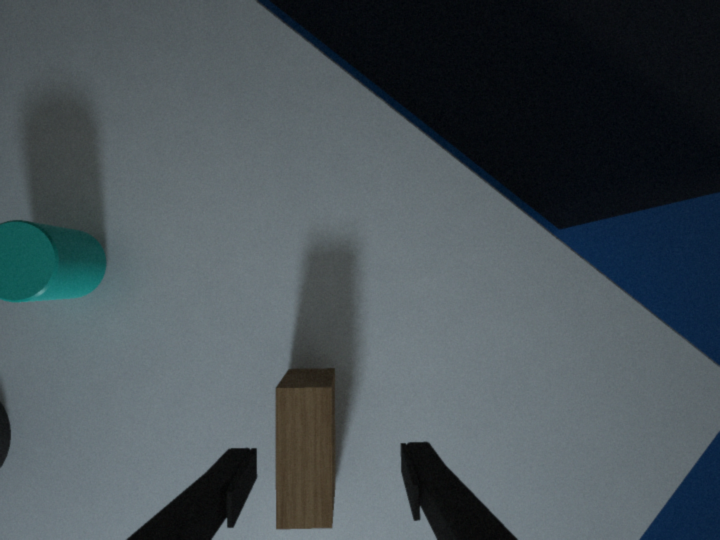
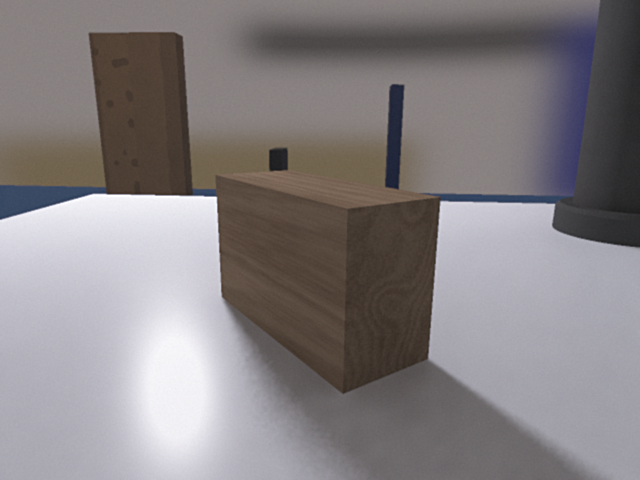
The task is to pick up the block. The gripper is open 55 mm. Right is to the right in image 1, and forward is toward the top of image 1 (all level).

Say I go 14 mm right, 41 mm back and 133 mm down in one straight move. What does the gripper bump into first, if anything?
The block
